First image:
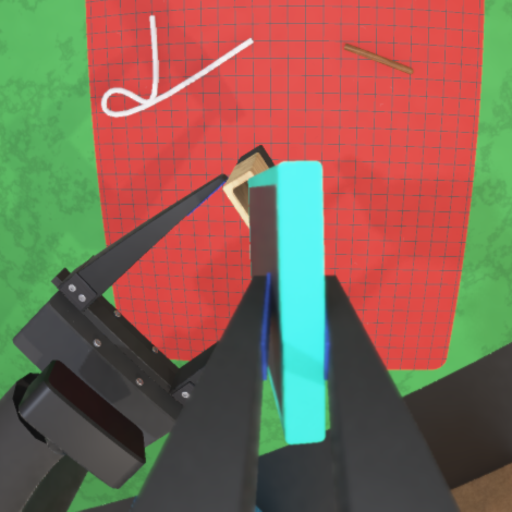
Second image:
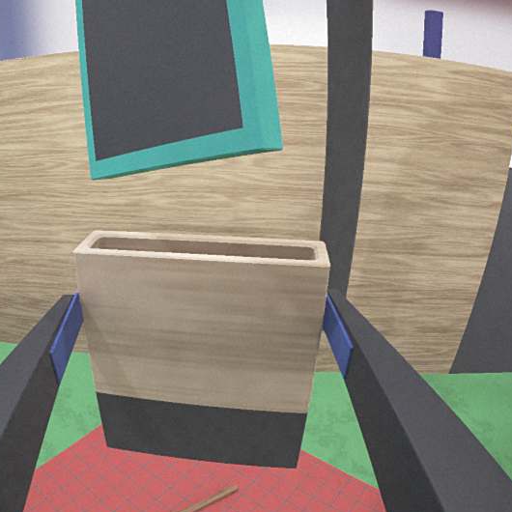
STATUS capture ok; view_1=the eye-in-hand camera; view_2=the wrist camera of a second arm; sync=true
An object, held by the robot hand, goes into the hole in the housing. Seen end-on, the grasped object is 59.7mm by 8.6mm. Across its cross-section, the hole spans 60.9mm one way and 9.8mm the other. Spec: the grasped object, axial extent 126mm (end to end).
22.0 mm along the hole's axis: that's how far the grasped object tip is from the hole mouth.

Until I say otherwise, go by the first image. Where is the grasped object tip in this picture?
[259, 244]

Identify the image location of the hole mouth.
[274, 236]

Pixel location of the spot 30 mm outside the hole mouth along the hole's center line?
[271, 260]

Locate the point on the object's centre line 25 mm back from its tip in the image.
[263, 251]

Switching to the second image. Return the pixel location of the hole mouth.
[200, 245]

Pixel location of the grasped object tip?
[172, 166]

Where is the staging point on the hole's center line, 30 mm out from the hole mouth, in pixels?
[198, 133]

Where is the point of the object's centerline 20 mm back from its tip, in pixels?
[163, 88]

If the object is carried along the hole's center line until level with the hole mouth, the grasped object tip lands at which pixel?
[175, 248]

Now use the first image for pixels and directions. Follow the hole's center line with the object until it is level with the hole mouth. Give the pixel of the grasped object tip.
[262, 228]

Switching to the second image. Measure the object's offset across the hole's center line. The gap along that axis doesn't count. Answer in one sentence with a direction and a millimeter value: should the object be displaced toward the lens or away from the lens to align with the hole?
It should be displaced 1.2 mm away from the lens.

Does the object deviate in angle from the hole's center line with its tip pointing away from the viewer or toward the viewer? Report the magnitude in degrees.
toward, 16 degrees

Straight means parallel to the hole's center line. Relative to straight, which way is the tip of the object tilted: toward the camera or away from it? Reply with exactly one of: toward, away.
toward

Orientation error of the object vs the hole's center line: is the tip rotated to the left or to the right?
right

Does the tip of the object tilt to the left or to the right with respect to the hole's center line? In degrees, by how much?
right, 5 degrees

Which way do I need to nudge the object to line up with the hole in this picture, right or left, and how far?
Right, 6.8 mm

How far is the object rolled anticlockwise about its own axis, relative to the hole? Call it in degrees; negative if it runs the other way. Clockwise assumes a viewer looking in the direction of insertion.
-31

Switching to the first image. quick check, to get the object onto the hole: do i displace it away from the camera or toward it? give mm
away from the camera, 3.2 mm

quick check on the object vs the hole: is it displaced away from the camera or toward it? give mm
toward the camera, 3.2 mm
